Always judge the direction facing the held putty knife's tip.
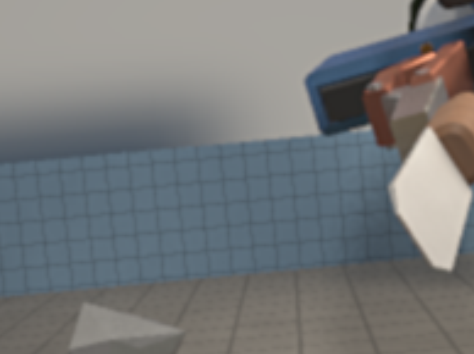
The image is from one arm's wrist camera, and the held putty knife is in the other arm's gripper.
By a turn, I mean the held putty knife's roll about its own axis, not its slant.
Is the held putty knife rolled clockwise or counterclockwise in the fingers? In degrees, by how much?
counterclockwise, 17 degrees
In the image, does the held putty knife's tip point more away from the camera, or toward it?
toward
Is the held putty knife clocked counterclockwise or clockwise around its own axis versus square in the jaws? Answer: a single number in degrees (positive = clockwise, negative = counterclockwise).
-17
